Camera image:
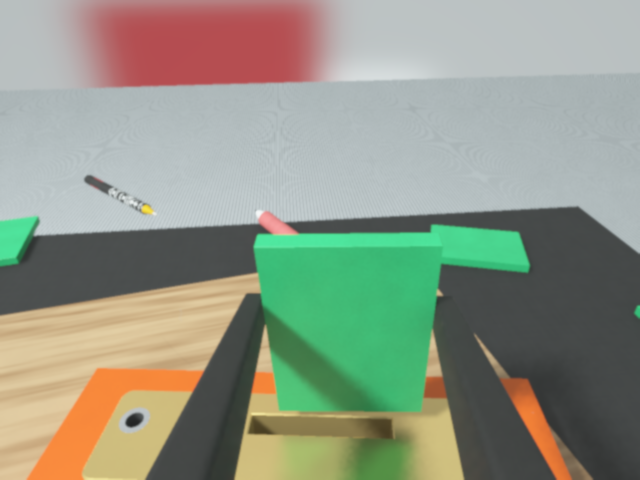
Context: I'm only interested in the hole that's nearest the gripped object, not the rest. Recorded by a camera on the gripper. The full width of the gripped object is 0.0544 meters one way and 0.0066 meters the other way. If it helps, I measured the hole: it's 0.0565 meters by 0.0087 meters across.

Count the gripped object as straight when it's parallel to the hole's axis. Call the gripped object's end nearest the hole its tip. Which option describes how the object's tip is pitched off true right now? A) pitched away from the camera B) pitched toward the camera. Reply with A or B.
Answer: A
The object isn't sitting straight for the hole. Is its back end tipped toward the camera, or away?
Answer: Toward
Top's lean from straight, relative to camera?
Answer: 3° toward the camera.
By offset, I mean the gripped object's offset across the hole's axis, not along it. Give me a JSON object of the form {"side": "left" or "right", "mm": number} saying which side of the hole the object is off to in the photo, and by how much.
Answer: {"side": "right", "mm": 11.3}
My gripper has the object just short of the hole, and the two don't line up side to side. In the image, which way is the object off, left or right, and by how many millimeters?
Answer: Right, 11.3 mm
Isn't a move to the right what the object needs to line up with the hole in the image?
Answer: No
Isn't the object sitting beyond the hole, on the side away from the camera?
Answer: Yes
